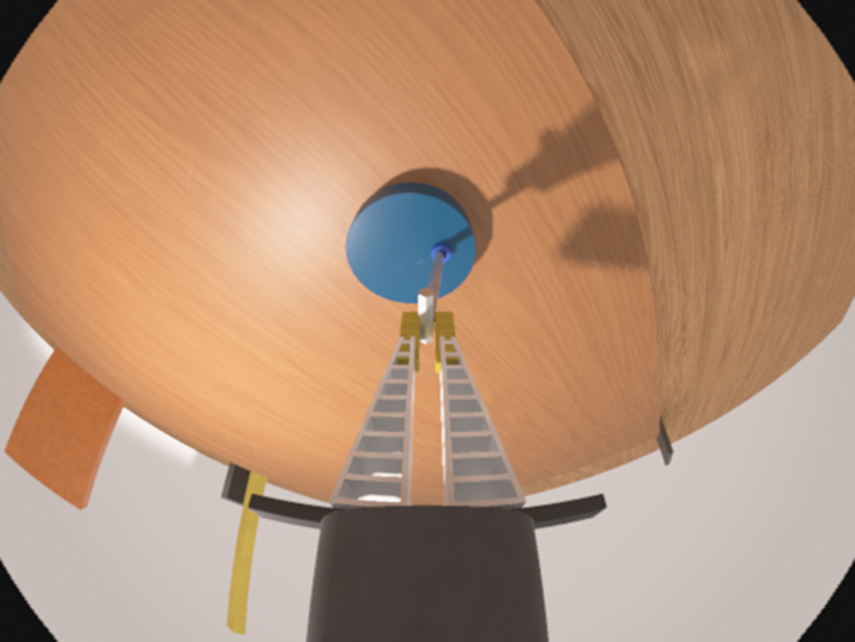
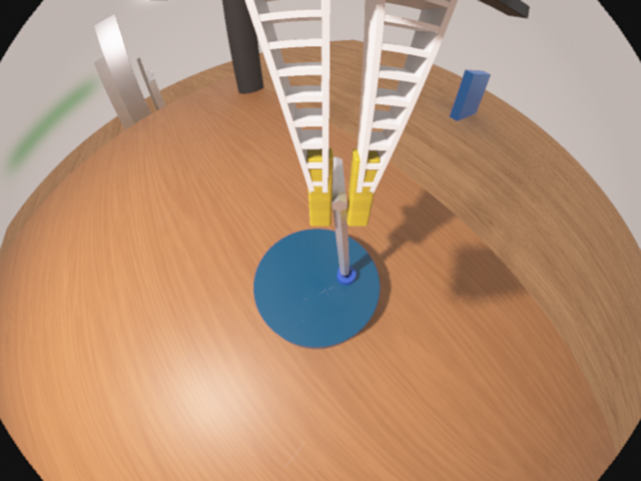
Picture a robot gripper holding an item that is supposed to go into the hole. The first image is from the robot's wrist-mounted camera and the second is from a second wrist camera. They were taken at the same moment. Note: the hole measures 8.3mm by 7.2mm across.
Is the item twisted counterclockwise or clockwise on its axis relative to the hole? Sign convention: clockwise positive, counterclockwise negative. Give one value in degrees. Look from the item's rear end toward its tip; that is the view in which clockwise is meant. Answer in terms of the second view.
+7
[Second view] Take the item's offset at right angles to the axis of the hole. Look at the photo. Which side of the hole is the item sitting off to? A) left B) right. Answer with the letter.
A
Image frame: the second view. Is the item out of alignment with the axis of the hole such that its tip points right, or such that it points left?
Right
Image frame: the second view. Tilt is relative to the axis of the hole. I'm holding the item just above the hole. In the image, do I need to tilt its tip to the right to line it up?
No
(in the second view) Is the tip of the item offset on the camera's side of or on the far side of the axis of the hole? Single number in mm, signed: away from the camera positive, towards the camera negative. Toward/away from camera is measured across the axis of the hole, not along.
+0.4
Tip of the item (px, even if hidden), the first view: [439, 255]
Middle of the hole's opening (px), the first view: [441, 255]
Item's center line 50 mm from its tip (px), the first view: [431, 300]
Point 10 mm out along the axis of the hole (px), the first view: [441, 262]
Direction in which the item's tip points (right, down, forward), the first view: [0.12, -0.69, 0.72]
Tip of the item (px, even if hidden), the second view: [344, 271]
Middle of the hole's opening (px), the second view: [346, 273]
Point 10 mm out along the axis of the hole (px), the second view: [348, 267]
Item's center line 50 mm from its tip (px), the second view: [341, 233]
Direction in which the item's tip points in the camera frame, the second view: [0.12, 0.53, 0.84]
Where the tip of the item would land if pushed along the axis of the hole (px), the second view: [344, 272]
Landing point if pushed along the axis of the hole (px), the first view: [439, 254]
